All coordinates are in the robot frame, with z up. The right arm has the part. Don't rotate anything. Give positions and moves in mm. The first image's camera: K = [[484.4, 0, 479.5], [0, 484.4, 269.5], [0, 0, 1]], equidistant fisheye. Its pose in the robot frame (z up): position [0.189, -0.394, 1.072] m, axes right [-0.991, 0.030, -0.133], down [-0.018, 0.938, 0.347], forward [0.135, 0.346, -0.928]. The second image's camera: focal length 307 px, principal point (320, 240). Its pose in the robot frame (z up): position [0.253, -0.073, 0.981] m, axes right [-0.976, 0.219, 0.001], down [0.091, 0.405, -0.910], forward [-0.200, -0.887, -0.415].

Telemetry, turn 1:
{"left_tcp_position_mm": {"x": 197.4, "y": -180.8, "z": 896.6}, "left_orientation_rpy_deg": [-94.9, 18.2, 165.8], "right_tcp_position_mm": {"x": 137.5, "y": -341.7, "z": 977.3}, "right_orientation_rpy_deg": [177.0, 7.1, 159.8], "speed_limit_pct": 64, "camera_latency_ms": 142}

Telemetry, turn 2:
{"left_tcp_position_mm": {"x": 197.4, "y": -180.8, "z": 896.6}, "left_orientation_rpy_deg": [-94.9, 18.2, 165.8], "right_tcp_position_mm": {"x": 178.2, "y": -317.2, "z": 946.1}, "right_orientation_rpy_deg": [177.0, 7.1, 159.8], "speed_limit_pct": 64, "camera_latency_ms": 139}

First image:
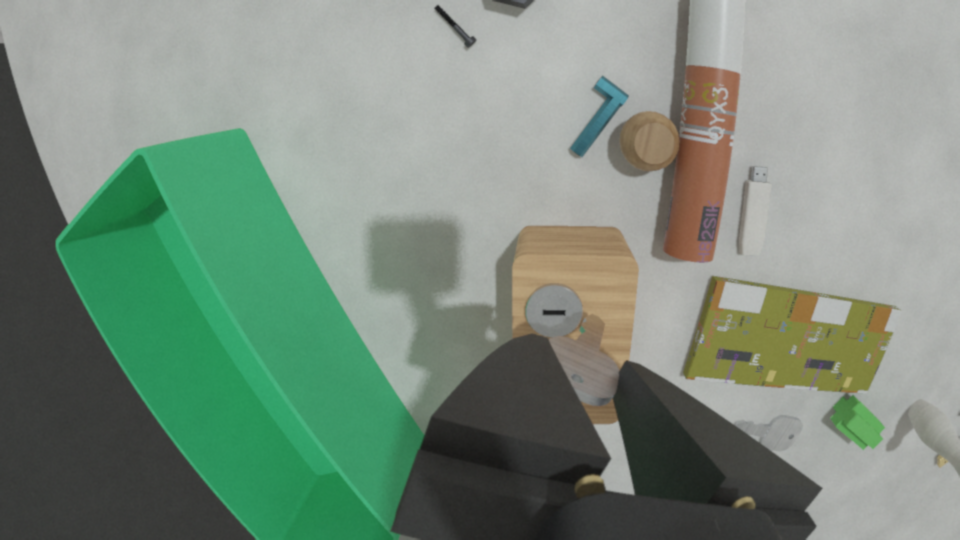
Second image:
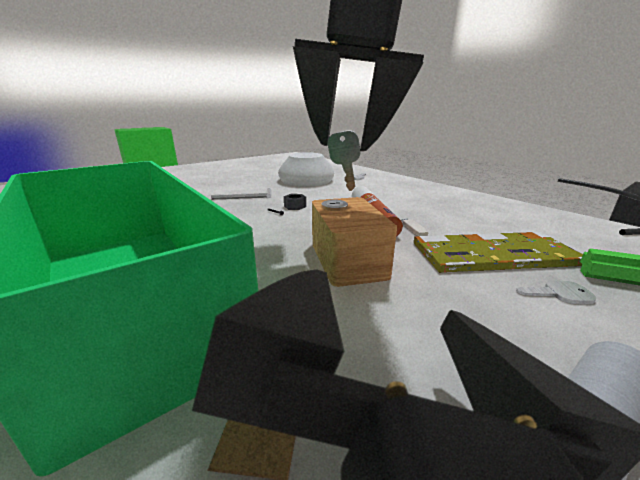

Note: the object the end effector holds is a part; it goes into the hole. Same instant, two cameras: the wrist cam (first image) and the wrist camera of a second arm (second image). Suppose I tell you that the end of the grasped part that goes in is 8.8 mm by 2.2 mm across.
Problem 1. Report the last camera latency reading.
139 ms
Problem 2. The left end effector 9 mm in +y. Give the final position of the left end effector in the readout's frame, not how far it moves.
{"x": 197.4, "y": -171.8, "z": 896.6}
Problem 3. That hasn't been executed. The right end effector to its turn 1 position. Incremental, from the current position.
{"x": -40.7, "y": -24.5, "z": 31.2}
